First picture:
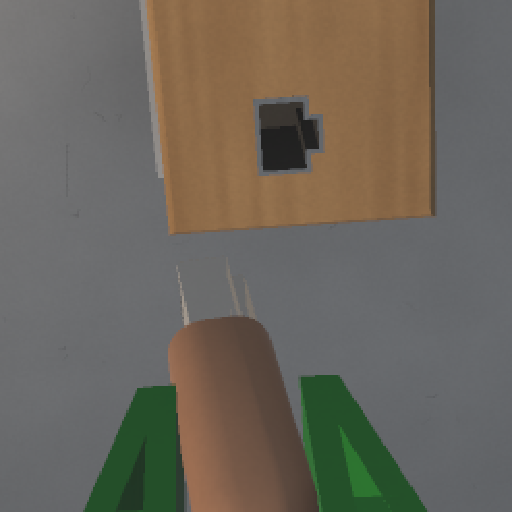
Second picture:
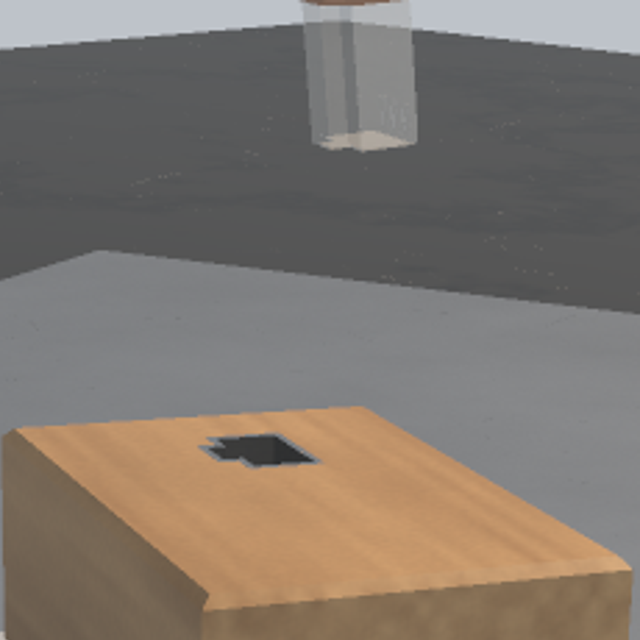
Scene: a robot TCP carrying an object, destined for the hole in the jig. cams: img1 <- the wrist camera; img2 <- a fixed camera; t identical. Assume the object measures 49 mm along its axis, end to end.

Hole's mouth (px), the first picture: [282, 136]
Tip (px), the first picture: [204, 294]
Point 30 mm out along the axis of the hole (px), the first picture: [303, 239]
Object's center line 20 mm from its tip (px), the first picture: [226, 390]
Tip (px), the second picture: [368, 140]
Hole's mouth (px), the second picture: [264, 450]
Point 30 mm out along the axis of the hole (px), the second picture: [269, 167]
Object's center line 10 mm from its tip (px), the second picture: [362, 45]
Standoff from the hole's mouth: 32 mm
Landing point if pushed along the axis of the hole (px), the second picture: [359, 428]
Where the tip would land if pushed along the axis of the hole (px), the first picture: [198, 179]

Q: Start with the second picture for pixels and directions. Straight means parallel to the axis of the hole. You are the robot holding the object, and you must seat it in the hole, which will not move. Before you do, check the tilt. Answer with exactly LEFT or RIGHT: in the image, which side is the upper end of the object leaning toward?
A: LEFT

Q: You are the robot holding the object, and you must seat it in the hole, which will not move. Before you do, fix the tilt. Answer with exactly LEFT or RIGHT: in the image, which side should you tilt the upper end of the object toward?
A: RIGHT

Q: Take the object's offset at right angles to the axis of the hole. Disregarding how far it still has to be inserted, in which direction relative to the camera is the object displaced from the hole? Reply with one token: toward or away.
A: away

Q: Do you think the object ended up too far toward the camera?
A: No

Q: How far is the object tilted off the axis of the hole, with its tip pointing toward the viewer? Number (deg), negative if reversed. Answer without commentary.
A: -2
